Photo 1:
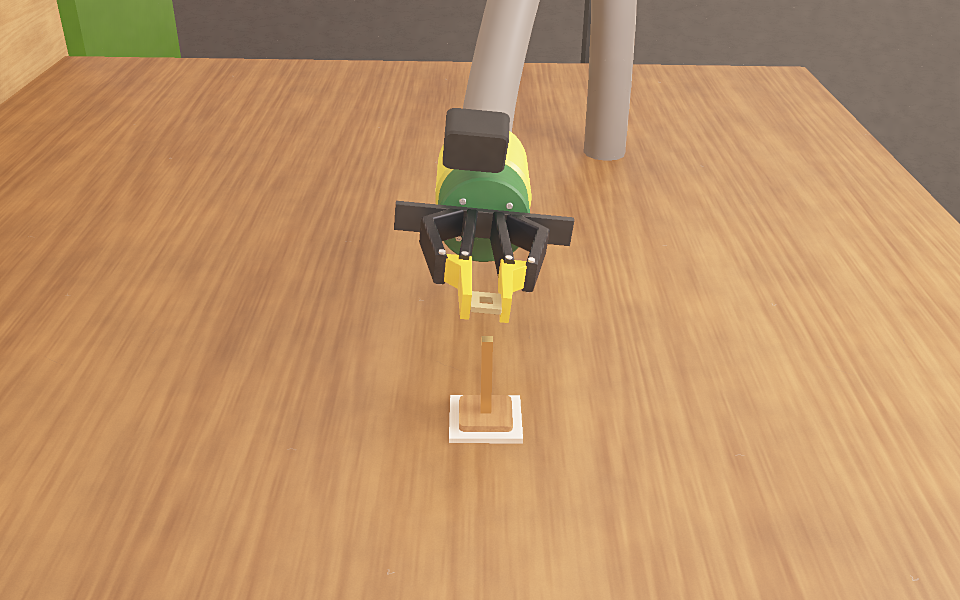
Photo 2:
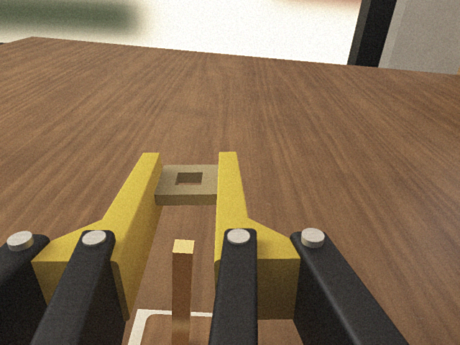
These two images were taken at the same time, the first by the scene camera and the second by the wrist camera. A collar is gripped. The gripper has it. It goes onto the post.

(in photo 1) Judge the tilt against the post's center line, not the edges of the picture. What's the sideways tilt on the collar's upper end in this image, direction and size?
Right, 5°
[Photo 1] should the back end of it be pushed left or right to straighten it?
left
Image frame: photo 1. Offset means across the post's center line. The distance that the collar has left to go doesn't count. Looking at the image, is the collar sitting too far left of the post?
Yes
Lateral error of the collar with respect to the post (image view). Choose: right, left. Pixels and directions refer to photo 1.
Left
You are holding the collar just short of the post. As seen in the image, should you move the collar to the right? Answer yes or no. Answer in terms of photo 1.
Yes
